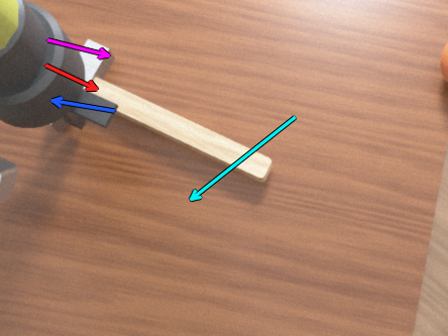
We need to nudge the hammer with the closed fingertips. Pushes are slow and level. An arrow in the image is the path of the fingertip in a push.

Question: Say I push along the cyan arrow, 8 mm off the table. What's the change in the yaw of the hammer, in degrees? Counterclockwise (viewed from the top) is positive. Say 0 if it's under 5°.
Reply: -27
